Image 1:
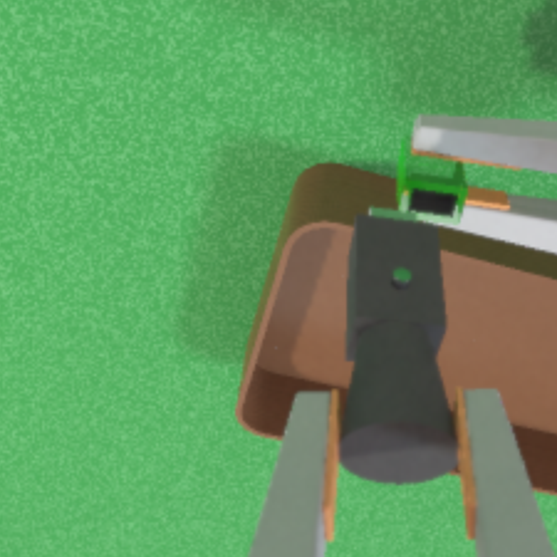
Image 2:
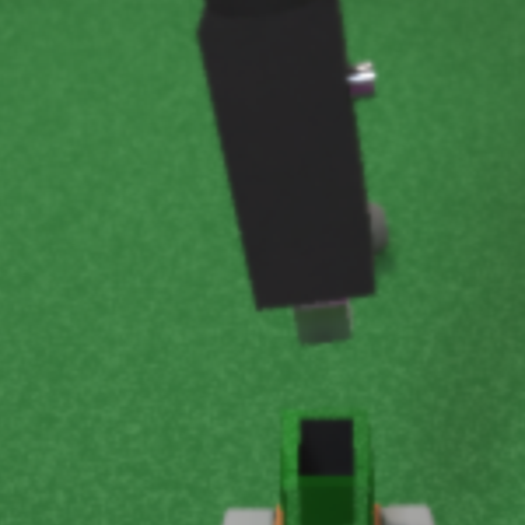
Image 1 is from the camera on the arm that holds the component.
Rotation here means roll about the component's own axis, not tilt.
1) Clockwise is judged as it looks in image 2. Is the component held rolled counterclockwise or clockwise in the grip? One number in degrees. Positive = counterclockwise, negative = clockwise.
-12

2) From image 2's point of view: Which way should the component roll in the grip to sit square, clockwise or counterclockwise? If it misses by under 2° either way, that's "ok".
Counterclockwise

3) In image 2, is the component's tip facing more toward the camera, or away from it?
Away

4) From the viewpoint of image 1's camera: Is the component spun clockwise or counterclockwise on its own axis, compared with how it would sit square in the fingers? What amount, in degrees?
12° clockwise
